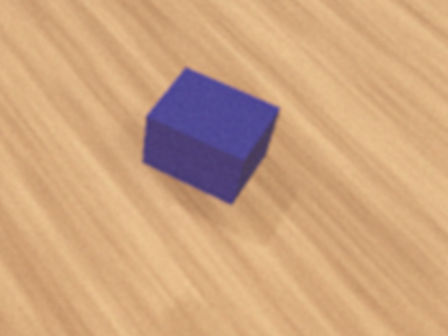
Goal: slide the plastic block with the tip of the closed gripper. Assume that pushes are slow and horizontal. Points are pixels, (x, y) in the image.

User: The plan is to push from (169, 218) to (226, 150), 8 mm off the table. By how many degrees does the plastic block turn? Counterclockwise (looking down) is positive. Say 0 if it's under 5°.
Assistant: 23
